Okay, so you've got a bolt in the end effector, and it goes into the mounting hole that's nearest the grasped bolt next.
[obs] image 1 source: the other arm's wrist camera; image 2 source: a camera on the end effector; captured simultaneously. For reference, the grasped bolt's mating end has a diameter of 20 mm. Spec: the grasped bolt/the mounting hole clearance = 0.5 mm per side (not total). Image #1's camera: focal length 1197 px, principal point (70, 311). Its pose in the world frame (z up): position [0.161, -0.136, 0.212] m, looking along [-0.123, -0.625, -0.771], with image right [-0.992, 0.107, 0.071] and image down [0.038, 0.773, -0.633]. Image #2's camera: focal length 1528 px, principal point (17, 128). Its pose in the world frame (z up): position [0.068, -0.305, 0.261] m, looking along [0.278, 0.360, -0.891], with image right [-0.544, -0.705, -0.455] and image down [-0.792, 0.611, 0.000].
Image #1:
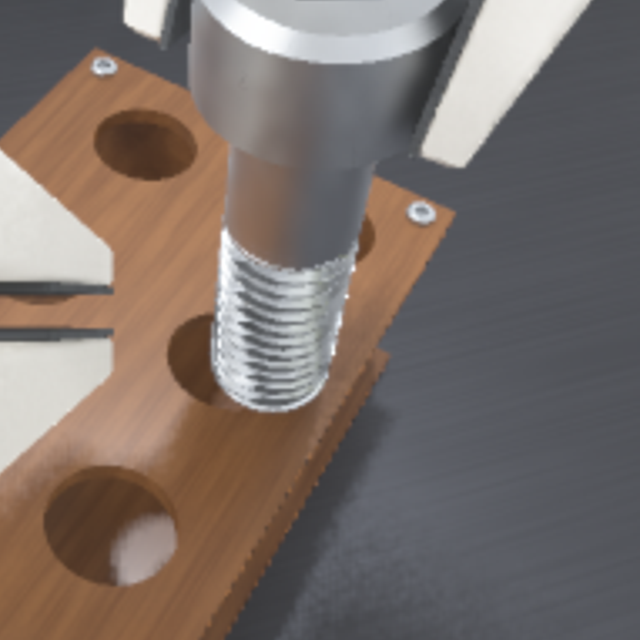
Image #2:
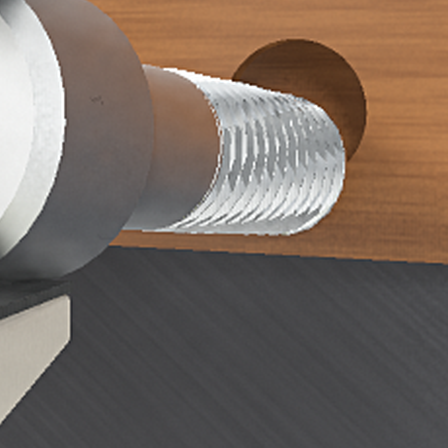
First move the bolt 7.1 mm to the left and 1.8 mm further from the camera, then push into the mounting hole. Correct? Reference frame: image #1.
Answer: No. Tilt the bolt's rear end 5° to the right and 6° further from the camera, pivoting on its tip. Then make that move, and guide it straight in.
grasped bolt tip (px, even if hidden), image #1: (268, 365)
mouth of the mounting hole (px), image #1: (227, 359)
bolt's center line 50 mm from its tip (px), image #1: (300, 163)
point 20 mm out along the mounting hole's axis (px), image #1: (248, 284)
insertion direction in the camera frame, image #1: [-0.07, 0.63, 0.77]
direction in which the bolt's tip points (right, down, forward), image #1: [0.05, 0.58, 0.81]
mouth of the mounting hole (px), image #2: (293, 112)
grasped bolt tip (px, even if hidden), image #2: (282, 164)
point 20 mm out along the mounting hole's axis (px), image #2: (248, 111)
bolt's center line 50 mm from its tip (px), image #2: (100, 142)
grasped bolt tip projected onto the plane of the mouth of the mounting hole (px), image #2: (291, 163)
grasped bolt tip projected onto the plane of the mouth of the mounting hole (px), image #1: (264, 379)
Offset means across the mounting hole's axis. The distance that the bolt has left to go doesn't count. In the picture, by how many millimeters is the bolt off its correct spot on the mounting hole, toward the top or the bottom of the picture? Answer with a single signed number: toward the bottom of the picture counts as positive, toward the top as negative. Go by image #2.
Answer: +7.3 mm
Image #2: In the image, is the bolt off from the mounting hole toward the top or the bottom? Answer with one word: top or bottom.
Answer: bottom
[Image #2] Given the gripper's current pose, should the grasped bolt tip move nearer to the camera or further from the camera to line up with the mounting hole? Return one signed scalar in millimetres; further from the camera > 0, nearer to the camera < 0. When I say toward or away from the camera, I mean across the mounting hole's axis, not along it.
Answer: -0.4
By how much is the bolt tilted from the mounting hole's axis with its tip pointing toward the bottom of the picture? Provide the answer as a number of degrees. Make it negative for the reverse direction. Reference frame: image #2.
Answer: 4
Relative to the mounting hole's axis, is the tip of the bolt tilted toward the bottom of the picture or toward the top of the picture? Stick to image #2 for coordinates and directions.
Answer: down
